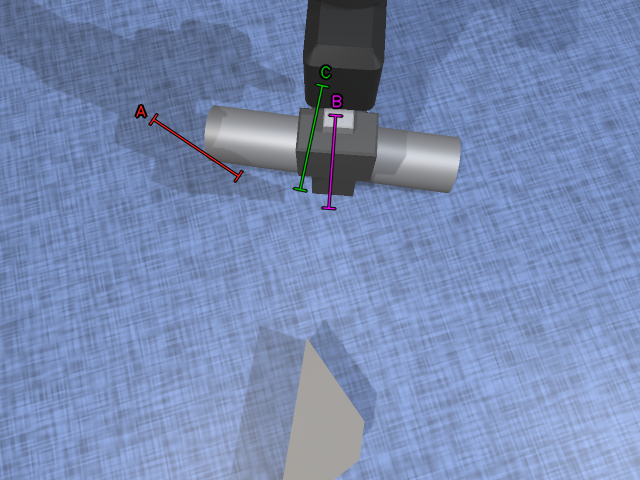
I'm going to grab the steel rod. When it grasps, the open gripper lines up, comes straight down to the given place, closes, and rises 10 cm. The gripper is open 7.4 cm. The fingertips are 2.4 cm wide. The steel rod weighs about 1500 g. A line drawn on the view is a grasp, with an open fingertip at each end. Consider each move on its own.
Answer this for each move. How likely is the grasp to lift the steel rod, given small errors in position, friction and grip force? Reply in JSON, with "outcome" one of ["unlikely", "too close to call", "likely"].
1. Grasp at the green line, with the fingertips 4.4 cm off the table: {"outcome": "unlikely"}
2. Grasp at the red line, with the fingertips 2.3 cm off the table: {"outcome": "unlikely"}
